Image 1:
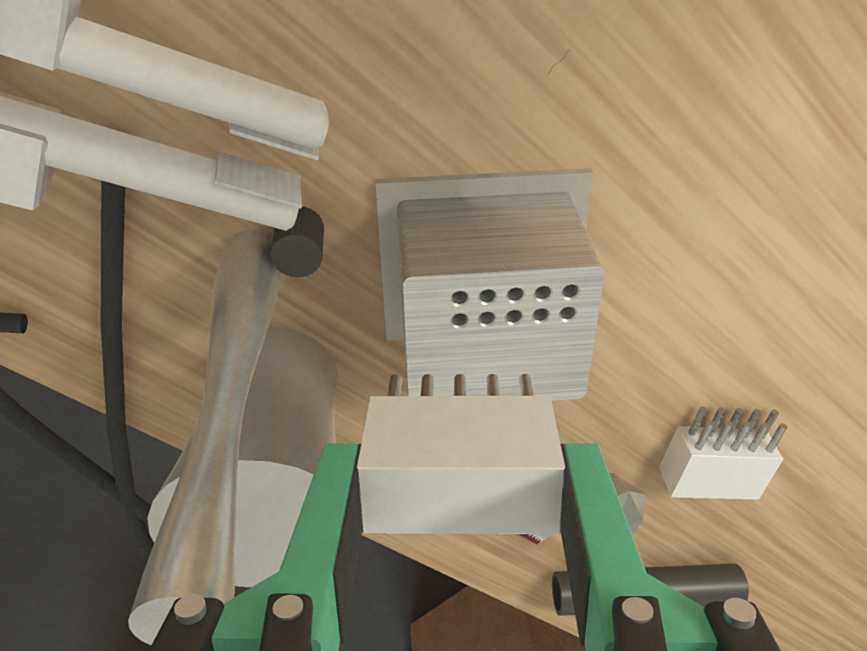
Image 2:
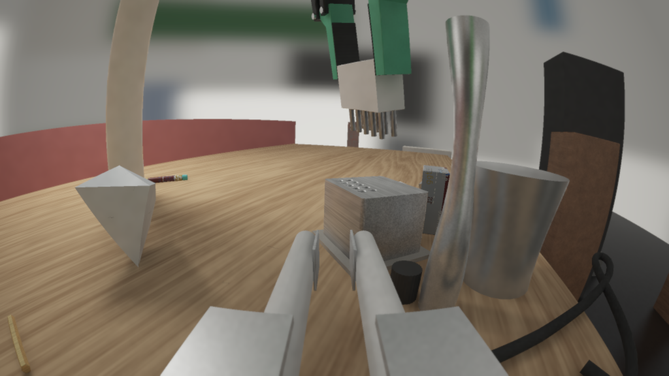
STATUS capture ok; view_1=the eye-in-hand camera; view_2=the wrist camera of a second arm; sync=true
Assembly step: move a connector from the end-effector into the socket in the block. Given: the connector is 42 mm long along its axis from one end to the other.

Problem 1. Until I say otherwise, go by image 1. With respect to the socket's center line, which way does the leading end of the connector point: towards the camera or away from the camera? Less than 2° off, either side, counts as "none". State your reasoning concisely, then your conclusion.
Leading end at x=460, y=393
30 mm back along its center line: x=460, y=466
If it were straight, that would be at x=474, y=487
The difference has a component of 19.8 px towards the camera
At about 3.02 px/mm, that's 19.8 / 3.02 = 6.6 mm
Its back end leans asin(6.6 / 30) = 13° that way, so its leading end points away from the camera
Final answer: Away

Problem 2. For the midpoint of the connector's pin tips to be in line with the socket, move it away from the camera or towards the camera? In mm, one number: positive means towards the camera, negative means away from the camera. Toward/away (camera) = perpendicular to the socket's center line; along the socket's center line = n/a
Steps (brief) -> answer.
Image 1: leading end at x=460, y=393, socket at x=514, y=306
Image 2: leading end at x=372, y=132, socket at x=355, y=185
Let g be the gap along the axis, d the offset away from image 1's camera, and s the offset to the right in image 1
s ≈ -19.1 mm
In image 1 it looks 17.4 mm out along the axis: 0.62 g + 0.78 d + 0.05 s = 17.4
In image 2 it looks 31.1 mm out along the axis: 0.98 g + 0.14 d + 0.16 s = 31.1
Solving: g = 35.5 mm, d = -4.7 mm
Final answer: -4.7

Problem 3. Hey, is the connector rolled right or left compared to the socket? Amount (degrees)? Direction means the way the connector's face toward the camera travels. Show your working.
Across its leading end, its midline runs from x=390, y=393 to x=530, y=392
Matched to the socket, that would run from x=390, y=393 to x=530, y=392
So it's rolled about 0°
Final answer: 0°
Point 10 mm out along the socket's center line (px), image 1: x=520, y=328
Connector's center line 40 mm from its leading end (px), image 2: x=366, y=64
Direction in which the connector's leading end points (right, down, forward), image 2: [0.11, 0.91, 0.40]
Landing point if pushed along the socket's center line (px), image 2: x=368, y=192
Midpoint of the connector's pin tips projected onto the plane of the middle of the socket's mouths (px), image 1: x=447, y=306

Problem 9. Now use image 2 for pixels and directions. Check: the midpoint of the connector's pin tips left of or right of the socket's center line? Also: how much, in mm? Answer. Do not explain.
Right, 9.0 mm

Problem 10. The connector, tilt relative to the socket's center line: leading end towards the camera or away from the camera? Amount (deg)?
Away, 11°

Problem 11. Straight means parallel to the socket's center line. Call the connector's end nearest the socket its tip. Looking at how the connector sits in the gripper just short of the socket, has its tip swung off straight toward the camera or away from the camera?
Its tip has swung 11° away from the camera.

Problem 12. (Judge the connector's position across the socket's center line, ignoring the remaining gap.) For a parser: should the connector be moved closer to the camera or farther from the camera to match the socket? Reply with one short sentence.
It should be moved farther from the camera.

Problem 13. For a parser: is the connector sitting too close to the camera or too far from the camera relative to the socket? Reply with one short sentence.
It is too close to the camera.
